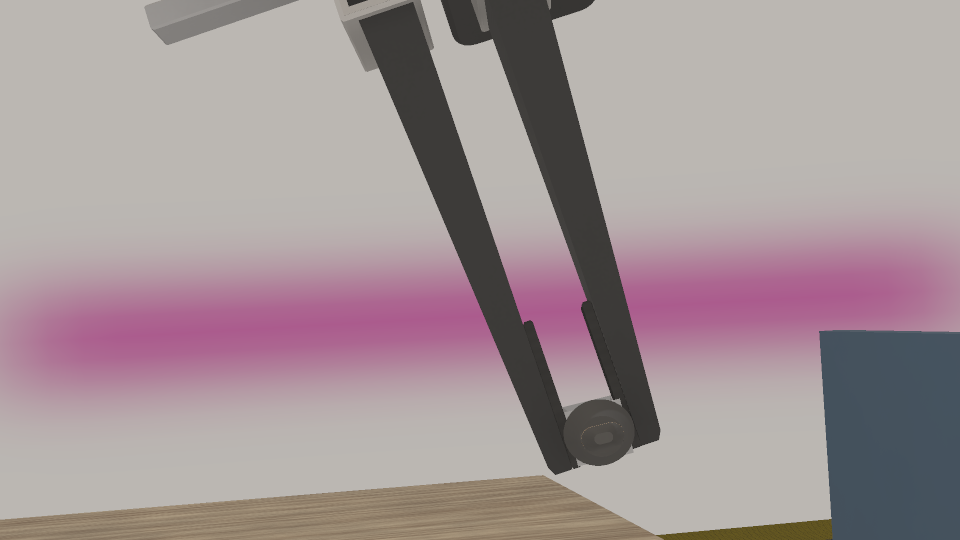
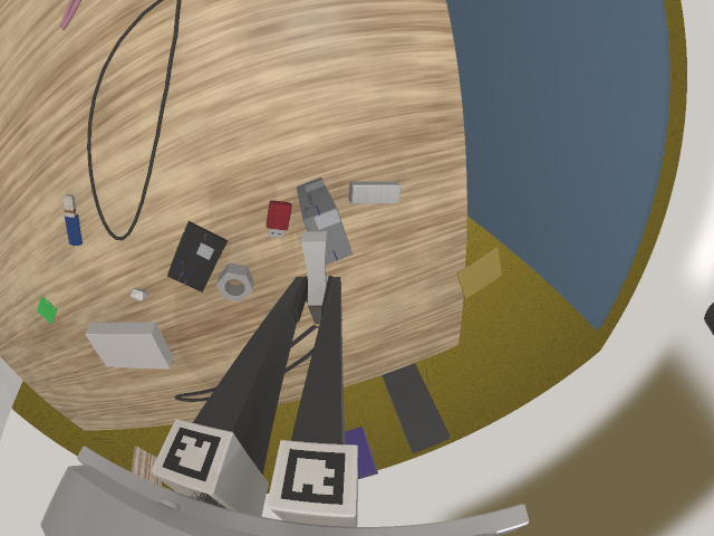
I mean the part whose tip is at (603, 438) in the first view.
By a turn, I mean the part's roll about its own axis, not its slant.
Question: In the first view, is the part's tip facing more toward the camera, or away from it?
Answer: toward
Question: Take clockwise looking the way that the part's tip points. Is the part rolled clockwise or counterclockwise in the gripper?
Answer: counterclockwise
